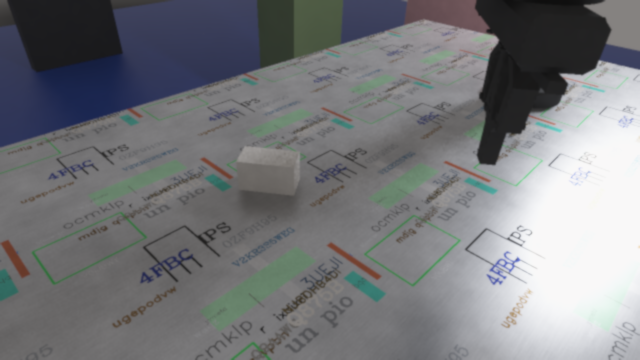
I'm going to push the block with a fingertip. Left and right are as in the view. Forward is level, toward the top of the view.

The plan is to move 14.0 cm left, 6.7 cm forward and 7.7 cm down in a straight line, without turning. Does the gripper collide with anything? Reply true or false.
true
